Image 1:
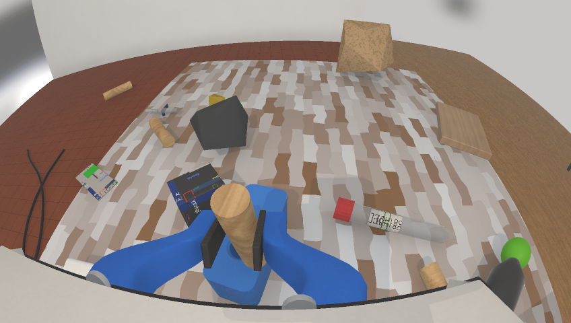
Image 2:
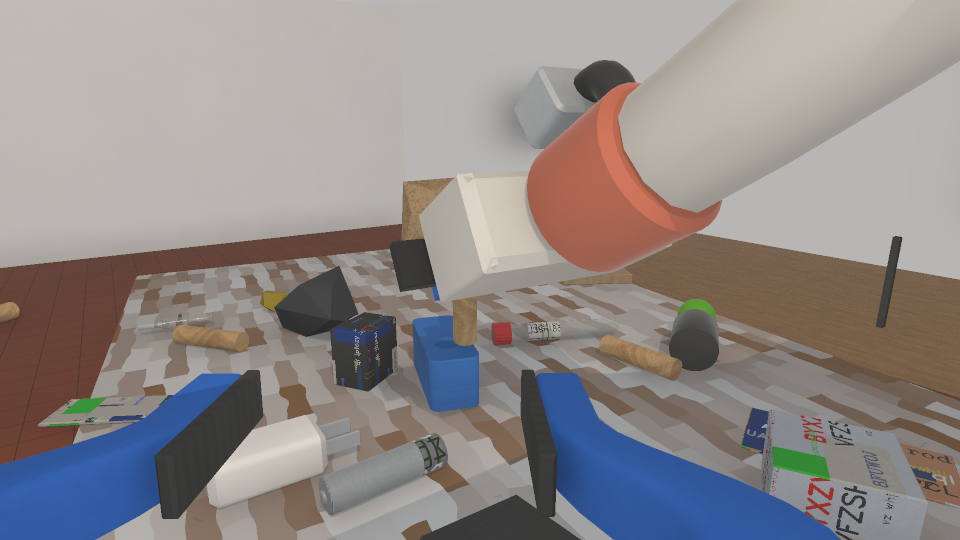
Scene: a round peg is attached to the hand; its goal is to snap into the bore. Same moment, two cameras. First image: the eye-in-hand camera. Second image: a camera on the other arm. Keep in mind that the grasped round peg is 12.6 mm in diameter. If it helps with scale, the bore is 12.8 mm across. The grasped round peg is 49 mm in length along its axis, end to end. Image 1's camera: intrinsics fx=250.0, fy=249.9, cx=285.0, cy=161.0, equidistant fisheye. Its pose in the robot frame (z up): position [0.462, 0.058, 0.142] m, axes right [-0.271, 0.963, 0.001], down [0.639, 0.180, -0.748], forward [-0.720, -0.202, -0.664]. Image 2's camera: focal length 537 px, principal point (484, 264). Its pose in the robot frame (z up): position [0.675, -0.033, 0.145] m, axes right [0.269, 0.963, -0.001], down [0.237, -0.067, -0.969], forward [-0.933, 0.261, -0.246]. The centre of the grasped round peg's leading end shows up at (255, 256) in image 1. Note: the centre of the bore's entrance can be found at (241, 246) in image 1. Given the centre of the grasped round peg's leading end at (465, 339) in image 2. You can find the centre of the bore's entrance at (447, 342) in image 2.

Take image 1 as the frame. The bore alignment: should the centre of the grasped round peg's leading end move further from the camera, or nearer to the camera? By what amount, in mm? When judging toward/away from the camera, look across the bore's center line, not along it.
further, 8.3 mm

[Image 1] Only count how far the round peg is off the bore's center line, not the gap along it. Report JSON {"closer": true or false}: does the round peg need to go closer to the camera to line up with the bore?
{"closer": false}

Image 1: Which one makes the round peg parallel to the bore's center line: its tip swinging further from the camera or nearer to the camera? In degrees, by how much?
nearer, 5 degrees

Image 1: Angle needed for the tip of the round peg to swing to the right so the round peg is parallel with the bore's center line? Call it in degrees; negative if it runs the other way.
-5

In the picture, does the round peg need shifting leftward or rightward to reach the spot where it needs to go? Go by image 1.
It needs shifting leftward.

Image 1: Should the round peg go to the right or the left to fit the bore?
It should go to the left.
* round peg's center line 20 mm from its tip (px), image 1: (247, 239)
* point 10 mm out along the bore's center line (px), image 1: (238, 236)
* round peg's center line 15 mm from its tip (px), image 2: (464, 314)
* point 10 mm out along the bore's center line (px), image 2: (446, 324)
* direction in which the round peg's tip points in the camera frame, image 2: [-0.01, 0.93, 0.37]
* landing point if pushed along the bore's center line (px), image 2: (465, 343)
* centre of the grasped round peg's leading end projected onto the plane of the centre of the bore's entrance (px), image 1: (255, 258)

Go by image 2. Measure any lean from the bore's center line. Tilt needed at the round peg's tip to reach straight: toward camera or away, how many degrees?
Toward, 7°

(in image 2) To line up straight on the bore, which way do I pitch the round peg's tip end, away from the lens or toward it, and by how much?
Toward the lens, 7°
